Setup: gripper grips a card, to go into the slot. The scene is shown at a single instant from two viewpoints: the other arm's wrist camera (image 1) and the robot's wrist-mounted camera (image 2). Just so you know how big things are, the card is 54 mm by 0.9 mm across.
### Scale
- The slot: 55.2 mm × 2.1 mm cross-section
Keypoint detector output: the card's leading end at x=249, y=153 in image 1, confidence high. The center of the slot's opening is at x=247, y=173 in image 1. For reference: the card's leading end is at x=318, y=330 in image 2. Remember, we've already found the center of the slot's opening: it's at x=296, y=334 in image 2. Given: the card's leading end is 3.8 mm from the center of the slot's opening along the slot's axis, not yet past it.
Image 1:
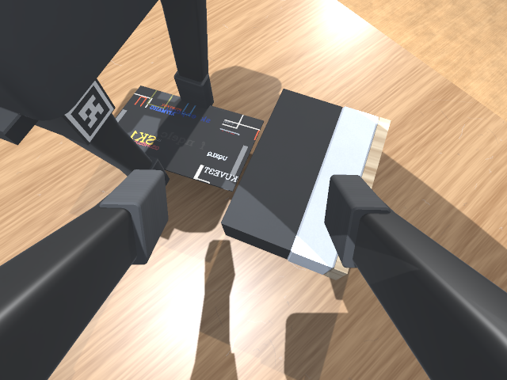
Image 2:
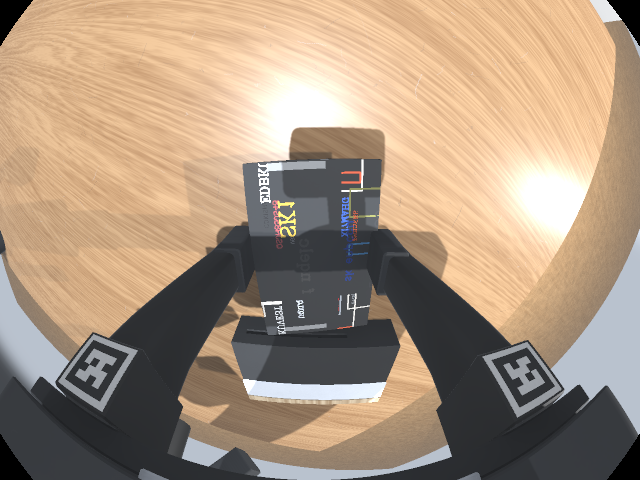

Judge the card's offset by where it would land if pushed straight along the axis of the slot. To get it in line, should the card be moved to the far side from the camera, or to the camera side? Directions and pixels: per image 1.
To the camera side, 5 mm.
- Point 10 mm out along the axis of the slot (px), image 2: x=295, y=321
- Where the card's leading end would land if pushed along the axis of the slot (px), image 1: x=255, y=156
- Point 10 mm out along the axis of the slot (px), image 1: x=231, y=167
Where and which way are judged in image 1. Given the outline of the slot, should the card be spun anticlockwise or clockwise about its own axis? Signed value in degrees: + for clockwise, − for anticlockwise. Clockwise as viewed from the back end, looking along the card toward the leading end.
8
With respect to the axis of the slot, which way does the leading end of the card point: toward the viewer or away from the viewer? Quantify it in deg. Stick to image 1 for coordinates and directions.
Away, 1°
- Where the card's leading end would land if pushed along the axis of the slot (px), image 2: x=318, y=335
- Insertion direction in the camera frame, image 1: [0.93, 0.34, -0.15]
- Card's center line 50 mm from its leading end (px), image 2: x=316, y=246
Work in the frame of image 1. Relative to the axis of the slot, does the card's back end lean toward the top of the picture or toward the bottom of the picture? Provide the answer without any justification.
Down
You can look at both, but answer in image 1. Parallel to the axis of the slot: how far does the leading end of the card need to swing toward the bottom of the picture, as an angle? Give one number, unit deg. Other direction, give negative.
3
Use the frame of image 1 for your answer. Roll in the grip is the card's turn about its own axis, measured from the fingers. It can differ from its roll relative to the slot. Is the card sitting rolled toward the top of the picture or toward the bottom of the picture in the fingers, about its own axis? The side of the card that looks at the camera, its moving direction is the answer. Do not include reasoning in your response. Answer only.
Up
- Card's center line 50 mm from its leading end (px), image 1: x=171, y=130
